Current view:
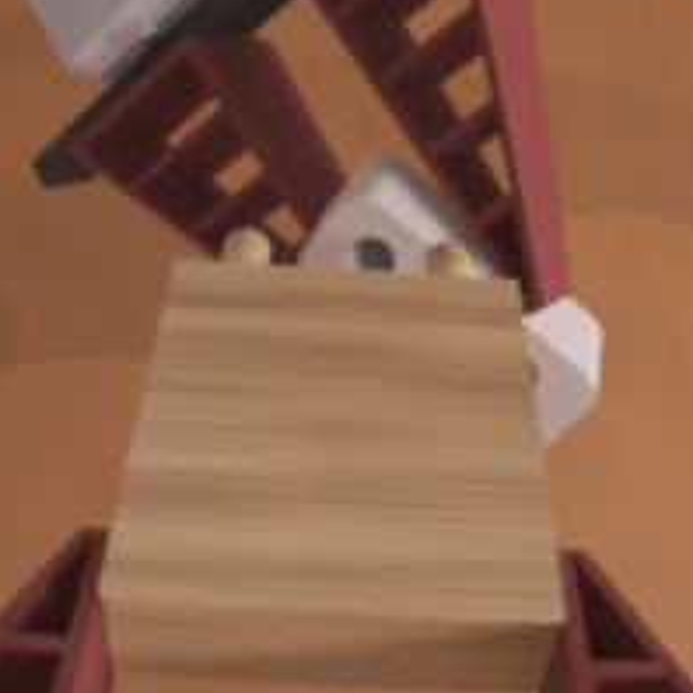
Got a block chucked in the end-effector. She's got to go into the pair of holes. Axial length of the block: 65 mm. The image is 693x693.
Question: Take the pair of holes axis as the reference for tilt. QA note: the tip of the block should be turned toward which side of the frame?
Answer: Right
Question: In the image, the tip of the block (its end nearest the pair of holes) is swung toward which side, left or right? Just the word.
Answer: left
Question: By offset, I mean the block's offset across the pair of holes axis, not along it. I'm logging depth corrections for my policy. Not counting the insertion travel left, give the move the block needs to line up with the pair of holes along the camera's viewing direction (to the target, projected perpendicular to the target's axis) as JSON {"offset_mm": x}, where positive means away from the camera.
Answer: {"offset_mm": 7.1}
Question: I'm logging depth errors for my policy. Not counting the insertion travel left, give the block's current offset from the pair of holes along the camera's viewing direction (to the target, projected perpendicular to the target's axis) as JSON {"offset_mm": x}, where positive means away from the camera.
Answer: {"offset_mm": -7.1}
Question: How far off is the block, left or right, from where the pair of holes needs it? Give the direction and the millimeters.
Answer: 15.9 mm left
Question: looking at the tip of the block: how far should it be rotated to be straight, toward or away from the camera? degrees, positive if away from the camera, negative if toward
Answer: +5°
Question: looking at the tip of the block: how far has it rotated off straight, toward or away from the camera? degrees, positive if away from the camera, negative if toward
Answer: -5°
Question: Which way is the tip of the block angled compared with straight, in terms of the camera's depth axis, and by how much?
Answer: Toward the camera, 5°
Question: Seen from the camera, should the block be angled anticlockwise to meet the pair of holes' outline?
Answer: No
